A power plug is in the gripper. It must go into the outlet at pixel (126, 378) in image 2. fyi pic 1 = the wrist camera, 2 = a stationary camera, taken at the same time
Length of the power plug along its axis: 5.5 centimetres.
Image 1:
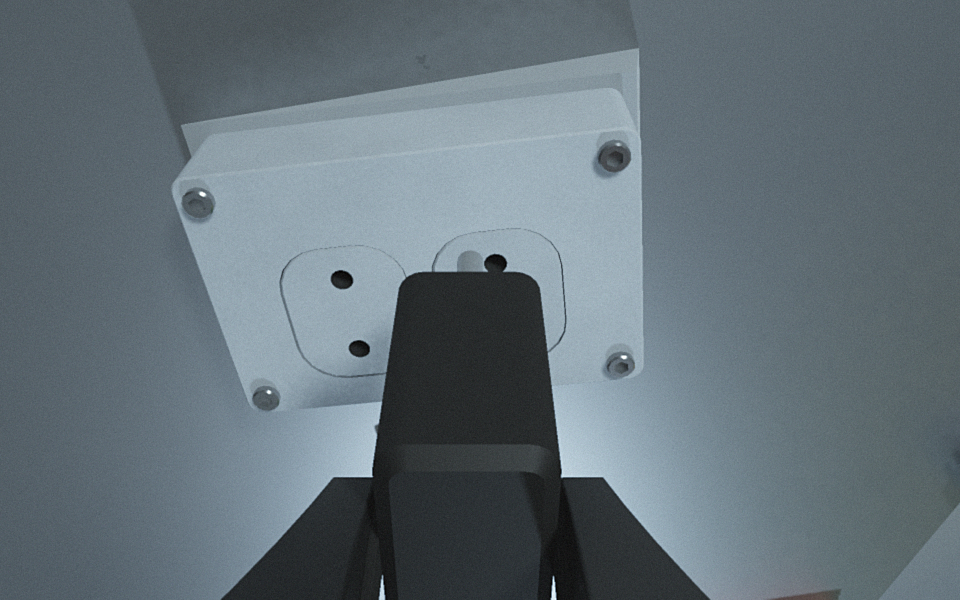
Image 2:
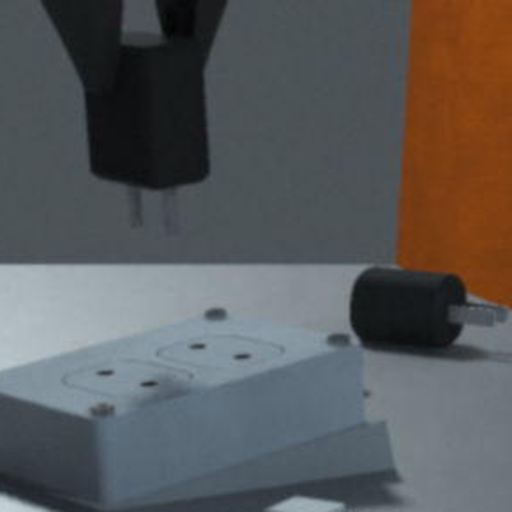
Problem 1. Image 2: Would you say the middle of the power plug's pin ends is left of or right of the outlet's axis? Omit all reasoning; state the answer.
right
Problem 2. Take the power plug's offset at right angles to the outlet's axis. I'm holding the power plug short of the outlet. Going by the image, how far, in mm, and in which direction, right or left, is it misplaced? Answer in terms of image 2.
10.6 mm, right
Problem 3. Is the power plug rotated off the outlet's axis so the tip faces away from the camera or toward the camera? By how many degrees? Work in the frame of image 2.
0°
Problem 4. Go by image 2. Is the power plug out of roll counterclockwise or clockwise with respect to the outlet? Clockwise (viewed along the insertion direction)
clockwise
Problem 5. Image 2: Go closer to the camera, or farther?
Closer.
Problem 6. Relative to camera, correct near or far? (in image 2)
Near
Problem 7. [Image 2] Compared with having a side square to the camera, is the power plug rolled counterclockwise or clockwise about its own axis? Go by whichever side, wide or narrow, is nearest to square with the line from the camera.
counterclockwise
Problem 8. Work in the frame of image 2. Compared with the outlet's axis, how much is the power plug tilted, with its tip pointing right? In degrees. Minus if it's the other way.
0
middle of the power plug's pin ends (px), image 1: x=470, y=306
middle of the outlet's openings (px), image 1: x=350, y=315
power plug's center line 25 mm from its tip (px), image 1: x=469, y=401
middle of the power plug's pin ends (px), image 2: x=153, y=232
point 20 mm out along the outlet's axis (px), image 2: x=121, y=307
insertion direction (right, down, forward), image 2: [0.09, 0.95, 0.30]
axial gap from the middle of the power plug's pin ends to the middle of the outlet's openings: 32.6 mm
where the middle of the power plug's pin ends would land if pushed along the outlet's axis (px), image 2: x=161, y=343
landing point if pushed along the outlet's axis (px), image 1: x=471, y=218
